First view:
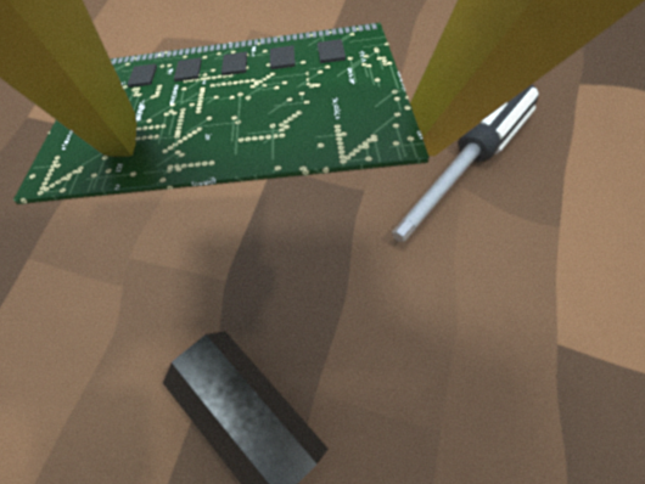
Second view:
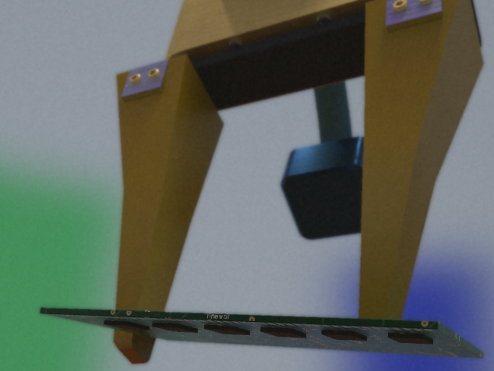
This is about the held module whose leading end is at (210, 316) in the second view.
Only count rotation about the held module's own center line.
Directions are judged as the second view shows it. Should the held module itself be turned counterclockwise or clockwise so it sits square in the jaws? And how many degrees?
counterclockwise, 7°
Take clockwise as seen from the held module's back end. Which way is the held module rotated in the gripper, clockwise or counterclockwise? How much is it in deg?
counterclockwise, 7°
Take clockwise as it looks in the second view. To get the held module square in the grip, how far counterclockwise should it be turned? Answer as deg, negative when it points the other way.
7
